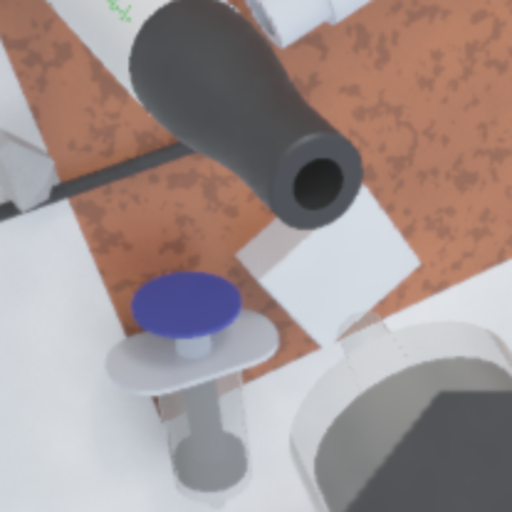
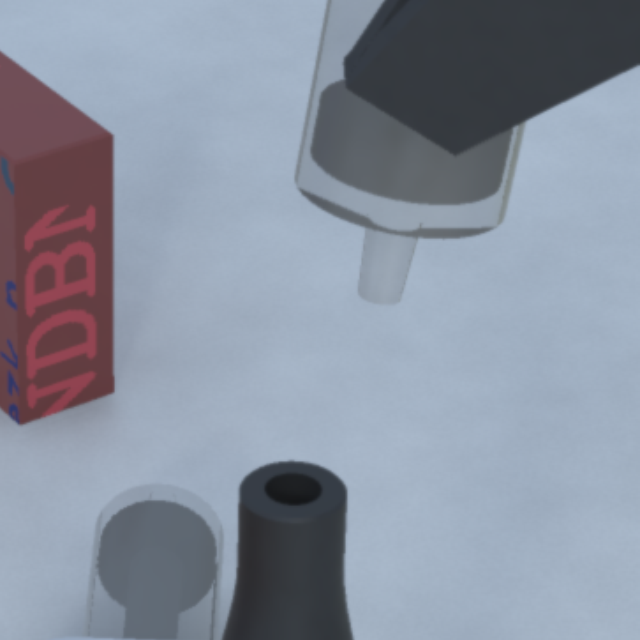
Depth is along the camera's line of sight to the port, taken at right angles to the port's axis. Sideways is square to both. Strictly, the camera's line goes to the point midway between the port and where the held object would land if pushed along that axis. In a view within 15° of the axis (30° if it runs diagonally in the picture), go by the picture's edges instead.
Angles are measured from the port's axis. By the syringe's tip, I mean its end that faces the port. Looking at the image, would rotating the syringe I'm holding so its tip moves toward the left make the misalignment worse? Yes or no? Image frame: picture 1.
No
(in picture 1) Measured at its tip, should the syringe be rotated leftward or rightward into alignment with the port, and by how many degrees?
Leftward, 10°
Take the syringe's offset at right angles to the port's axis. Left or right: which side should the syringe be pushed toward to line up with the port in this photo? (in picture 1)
right
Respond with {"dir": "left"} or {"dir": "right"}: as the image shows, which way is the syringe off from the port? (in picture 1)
{"dir": "left"}
